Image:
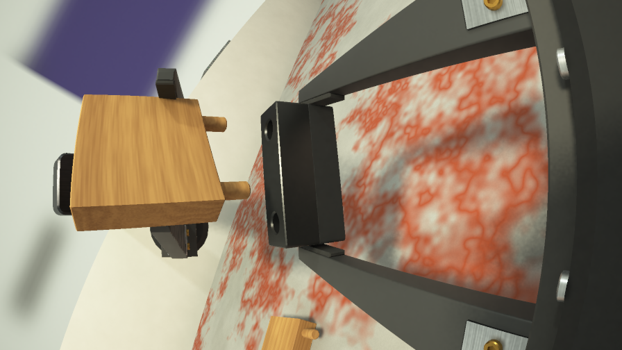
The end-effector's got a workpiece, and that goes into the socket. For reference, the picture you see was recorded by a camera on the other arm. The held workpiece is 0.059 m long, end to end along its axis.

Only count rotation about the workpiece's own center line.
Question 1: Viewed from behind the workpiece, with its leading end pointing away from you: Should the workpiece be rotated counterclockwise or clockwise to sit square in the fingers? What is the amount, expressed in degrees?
32 degrees clockwise
